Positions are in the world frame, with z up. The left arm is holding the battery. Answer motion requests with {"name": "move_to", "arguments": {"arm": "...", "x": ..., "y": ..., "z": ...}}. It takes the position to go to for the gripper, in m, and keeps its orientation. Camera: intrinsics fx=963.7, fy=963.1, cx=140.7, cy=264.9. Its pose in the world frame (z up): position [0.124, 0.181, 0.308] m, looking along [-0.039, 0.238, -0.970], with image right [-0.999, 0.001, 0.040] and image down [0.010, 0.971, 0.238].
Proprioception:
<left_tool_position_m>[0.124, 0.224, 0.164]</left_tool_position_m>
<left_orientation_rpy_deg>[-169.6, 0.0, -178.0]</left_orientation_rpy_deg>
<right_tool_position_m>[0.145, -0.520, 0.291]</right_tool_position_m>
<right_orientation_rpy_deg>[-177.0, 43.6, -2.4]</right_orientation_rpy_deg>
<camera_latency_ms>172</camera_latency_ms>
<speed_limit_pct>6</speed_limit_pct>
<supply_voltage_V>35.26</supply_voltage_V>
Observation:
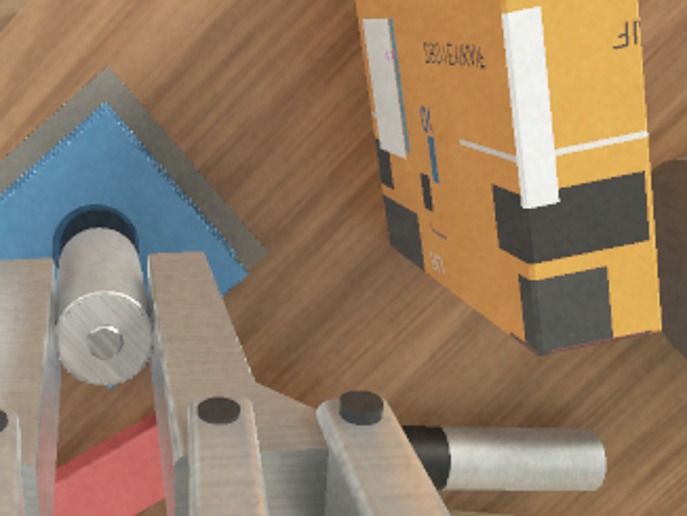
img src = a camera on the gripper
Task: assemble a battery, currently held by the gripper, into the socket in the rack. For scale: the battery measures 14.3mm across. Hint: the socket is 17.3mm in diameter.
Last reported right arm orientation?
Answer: [-177.0, 43.6, -2.4]

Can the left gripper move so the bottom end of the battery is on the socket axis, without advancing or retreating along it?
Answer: {"name": "move_to", "arguments": {"arm": "left", "x": 0.124, "y": 0.226, "z": 0.164}}

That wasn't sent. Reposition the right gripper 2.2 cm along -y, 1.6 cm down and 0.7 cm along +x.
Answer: {"name": "move_to", "arguments": {"arm": "right", "x": 0.152, "y": -0.542, "z": 0.275}}
